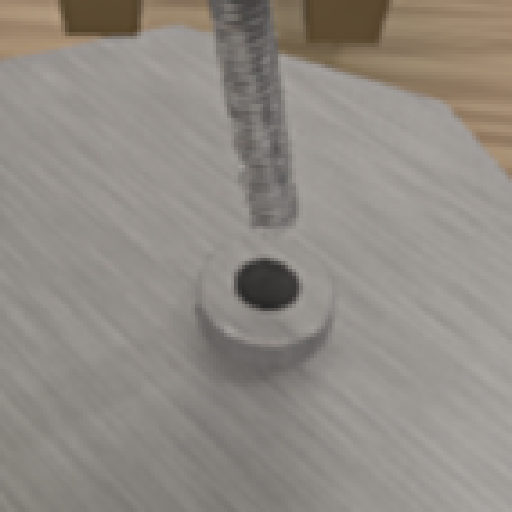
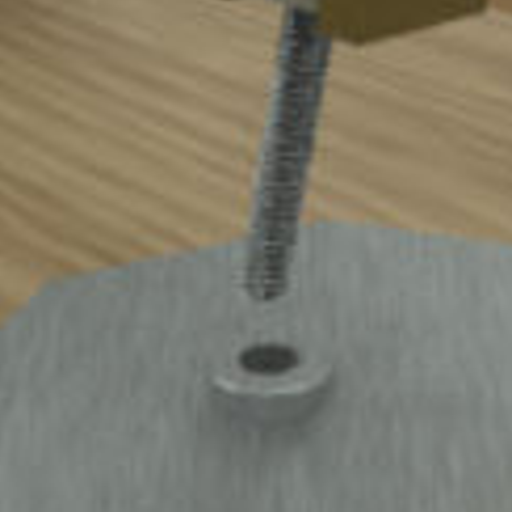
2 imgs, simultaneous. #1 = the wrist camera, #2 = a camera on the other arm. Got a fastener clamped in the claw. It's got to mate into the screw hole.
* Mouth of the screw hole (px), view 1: (267, 284)
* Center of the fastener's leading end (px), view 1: (271, 215)
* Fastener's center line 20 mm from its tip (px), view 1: (251, 79)
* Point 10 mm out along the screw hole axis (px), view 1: (274, 220)
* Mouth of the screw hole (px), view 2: (269, 358)
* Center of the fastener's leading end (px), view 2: (261, 291)
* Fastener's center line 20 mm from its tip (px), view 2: (288, 139)
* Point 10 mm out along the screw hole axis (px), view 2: (267, 284)
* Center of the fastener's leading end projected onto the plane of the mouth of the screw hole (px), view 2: (263, 363)
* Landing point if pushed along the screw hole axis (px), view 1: (265, 275)
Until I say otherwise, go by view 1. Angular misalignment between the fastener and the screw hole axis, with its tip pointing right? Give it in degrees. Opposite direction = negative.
10
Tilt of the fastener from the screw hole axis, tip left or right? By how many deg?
10° right
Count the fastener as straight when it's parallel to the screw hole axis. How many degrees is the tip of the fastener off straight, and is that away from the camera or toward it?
5°, away from the camera
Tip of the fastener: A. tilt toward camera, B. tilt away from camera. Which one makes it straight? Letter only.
A
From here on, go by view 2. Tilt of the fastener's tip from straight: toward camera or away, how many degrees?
Away, 5°
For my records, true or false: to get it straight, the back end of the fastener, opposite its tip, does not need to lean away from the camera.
False
